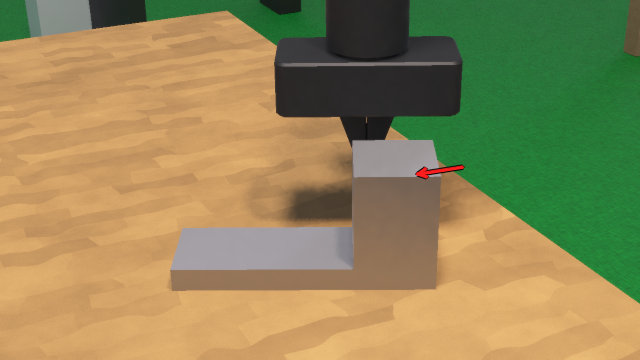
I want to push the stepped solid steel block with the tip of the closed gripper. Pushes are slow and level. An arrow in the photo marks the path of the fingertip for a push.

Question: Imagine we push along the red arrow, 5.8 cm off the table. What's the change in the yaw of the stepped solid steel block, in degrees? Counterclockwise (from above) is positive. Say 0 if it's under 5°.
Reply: 0

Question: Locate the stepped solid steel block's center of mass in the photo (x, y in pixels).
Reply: [354, 227]
